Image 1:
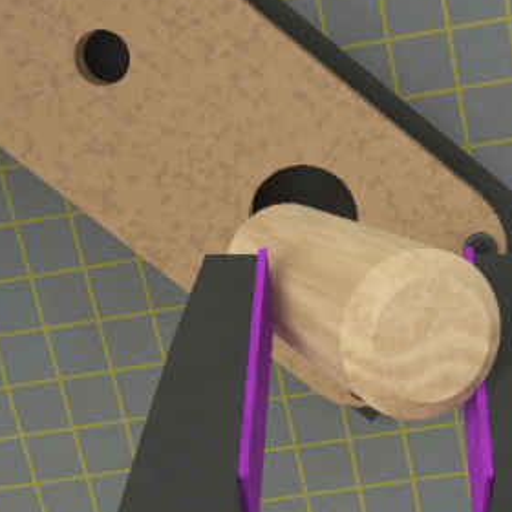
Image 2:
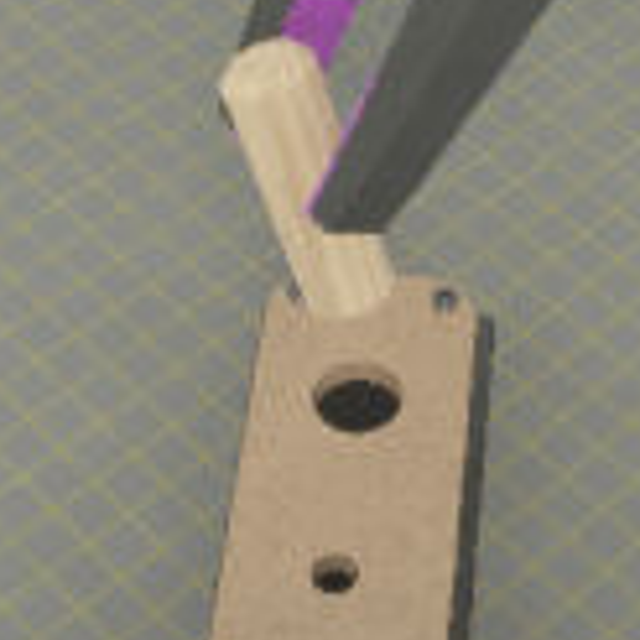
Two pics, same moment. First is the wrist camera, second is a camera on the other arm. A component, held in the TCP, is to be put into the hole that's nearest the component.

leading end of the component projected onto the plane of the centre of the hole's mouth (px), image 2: [357, 402]
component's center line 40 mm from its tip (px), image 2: [268, 73]
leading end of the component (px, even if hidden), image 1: [282, 263]

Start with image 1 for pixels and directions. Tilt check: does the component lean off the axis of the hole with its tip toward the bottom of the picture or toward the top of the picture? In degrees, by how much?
down, 6 degrees
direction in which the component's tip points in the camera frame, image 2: [0.31, 0.69, 0.65]
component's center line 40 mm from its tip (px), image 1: [421, 334]
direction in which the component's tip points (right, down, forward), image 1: [-0.35, -0.09, 0.93]
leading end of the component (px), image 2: [353, 299]
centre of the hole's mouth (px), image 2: [357, 396]
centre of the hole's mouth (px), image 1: [303, 218]

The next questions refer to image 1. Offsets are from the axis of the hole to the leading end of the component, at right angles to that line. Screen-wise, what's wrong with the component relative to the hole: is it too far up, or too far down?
It's too far up on the screen.

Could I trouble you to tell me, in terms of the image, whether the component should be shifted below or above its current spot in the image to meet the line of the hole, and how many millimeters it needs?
Below, 0.7 mm
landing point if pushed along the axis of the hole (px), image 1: [296, 214]
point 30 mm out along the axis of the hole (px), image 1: [288, 277]

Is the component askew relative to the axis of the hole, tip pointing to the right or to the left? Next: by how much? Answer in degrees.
left, 21 degrees

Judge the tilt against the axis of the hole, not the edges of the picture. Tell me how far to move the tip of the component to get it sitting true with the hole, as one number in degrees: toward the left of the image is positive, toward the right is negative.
-21°

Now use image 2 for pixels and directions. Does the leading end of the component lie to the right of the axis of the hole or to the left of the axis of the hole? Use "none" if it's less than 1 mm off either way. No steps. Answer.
none
